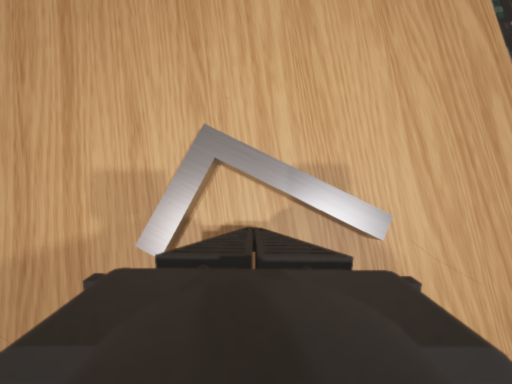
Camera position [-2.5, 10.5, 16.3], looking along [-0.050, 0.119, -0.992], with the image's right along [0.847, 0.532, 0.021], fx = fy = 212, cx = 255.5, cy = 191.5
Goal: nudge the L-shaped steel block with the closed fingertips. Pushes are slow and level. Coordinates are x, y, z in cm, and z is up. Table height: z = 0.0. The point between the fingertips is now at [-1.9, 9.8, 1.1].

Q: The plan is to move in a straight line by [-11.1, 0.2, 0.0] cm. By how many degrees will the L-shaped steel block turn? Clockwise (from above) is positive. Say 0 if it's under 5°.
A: 21

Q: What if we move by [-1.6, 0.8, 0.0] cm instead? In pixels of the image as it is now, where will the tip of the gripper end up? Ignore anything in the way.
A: [239, 210]

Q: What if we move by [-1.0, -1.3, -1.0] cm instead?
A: [232, 238]
